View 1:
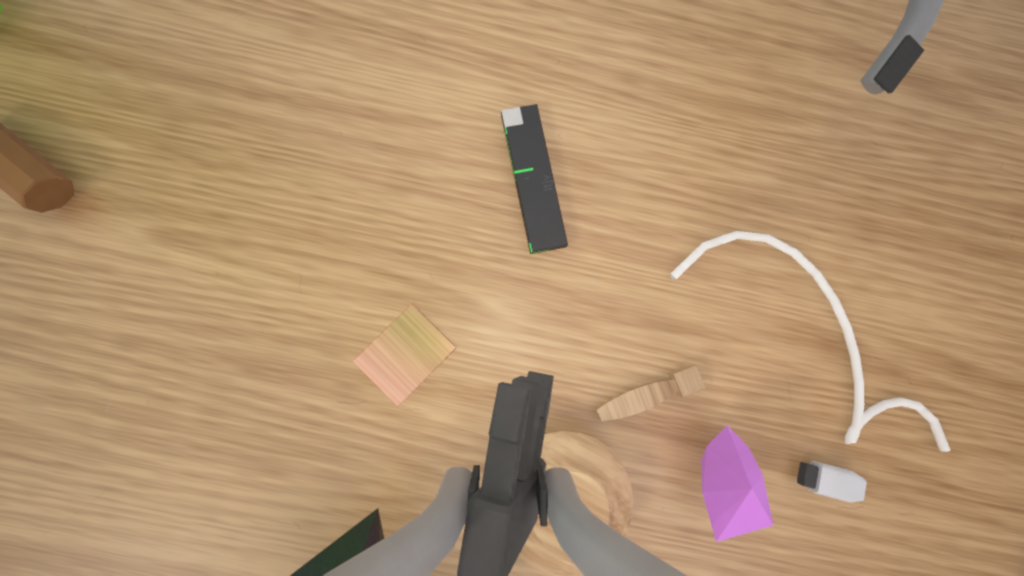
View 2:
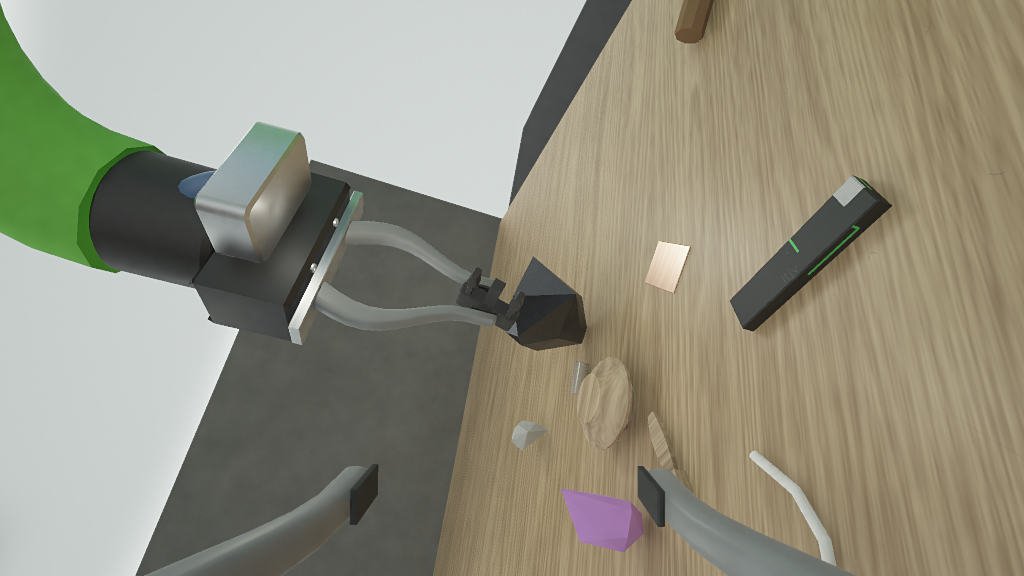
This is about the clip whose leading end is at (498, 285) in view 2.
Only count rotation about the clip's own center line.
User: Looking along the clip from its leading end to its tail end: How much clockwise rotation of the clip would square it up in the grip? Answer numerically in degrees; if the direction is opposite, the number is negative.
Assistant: -16

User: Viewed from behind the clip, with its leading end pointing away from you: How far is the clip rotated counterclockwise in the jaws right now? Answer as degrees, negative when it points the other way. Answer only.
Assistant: 16
